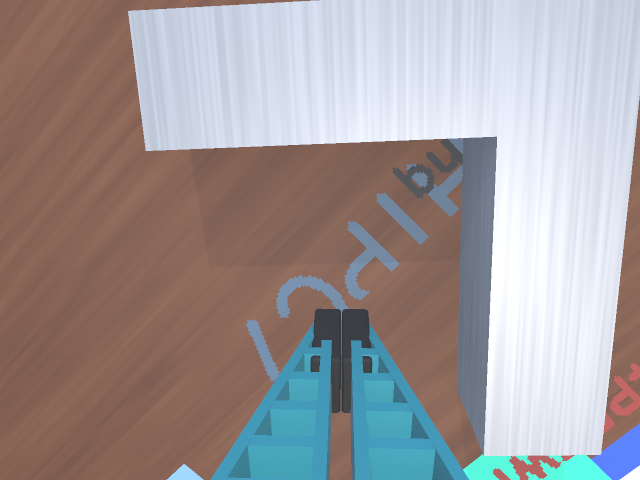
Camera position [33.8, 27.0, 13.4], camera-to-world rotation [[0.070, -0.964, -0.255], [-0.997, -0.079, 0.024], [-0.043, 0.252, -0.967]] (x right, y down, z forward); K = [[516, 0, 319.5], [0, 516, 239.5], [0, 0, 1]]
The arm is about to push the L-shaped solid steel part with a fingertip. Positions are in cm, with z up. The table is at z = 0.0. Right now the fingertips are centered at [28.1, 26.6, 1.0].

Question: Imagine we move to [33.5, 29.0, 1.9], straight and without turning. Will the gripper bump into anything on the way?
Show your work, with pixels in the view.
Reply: Path of the gripper's tip: [341, 333] to [250, 112]
Height above the table: 1.0 cm to 1.9 cm
After 4.6 cm, a finger hits the L-shaped solid steel part at [247, 142].
Answer: Yes
